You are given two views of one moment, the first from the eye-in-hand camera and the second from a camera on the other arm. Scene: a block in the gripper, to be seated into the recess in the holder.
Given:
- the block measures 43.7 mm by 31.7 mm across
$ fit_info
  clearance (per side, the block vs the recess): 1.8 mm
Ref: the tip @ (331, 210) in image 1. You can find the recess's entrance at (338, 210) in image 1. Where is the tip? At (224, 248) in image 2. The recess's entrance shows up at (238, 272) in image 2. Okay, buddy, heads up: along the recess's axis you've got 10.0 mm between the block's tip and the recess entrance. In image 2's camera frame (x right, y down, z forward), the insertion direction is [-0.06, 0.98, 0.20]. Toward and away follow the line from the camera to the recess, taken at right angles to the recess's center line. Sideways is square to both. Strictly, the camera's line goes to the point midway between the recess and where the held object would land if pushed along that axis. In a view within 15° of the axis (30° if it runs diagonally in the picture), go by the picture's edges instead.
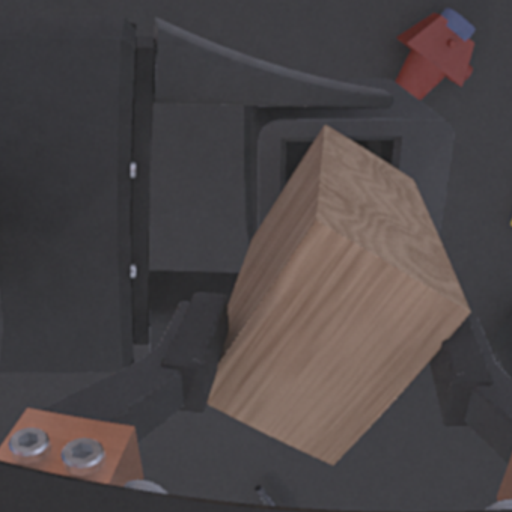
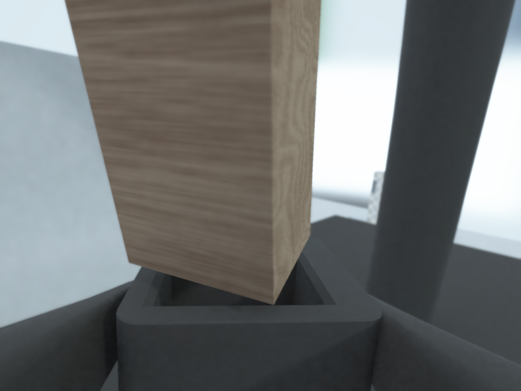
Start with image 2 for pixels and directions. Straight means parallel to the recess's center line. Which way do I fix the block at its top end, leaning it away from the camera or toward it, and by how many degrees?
Away from the camera, 14°
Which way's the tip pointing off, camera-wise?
Away from the camera.
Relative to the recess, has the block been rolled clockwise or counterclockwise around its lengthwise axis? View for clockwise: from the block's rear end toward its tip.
Clockwise
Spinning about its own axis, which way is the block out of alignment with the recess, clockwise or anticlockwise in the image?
It's out clockwise.
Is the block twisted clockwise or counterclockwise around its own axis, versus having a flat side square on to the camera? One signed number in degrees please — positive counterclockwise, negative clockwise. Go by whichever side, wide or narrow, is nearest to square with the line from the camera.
-32
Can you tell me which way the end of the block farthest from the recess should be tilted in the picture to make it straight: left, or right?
Right
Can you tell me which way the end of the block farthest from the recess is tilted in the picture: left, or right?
Left
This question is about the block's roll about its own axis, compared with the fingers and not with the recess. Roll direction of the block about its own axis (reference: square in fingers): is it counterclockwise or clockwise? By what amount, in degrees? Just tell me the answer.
Clockwise, 29°
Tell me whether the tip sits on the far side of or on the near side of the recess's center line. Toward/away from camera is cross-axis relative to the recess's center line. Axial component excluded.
Near side
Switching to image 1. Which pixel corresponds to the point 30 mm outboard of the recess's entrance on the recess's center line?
(361, 257)
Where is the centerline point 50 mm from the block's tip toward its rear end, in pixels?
(328, 284)
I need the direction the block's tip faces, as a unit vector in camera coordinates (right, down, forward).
[0.08, -0.33, 0.94]
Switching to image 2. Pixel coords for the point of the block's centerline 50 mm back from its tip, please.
(208, 68)
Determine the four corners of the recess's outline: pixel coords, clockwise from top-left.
(171, 251), (297, 252), (327, 301), (151, 302)
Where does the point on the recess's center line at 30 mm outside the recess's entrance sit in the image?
(243, 180)
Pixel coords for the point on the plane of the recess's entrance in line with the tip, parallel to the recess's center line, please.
(222, 279)
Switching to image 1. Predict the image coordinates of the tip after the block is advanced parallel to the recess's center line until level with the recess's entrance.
(324, 196)
